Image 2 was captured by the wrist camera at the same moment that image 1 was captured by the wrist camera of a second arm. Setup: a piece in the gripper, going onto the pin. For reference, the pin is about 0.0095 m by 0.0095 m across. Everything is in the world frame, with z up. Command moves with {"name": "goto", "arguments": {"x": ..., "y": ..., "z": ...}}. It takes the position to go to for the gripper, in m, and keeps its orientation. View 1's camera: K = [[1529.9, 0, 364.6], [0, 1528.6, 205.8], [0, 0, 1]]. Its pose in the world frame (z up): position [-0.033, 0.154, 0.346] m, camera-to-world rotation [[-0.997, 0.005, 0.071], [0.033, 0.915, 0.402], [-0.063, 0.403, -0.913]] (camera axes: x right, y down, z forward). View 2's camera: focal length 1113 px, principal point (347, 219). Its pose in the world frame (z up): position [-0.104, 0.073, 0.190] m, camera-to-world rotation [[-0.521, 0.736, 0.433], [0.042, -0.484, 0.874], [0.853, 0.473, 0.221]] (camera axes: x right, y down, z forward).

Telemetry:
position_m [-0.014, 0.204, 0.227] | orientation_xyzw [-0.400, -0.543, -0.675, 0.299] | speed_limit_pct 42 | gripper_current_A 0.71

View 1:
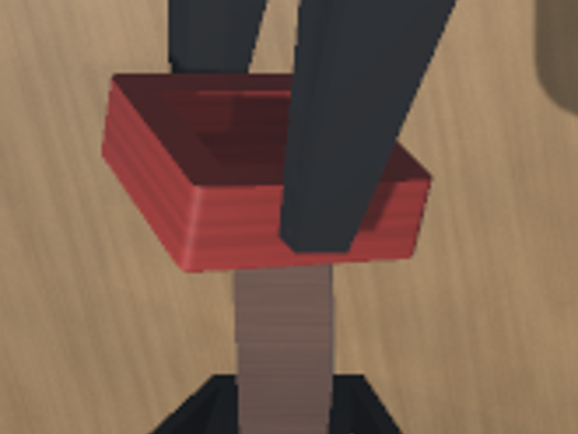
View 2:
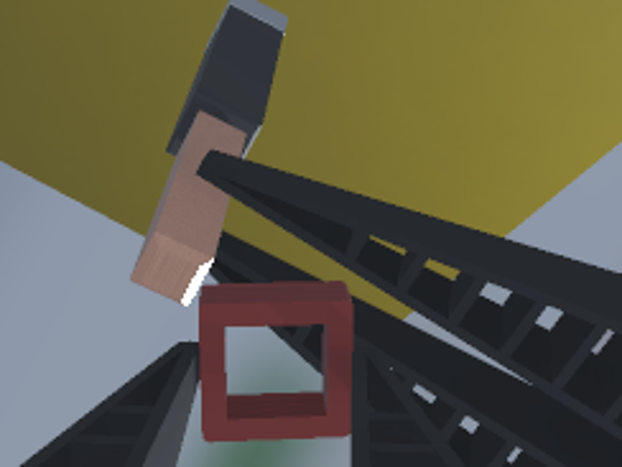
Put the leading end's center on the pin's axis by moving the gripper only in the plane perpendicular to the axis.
{"name": "goto", "arguments": {"x": -0.014, "y": 0.204, "z": 0.209}}
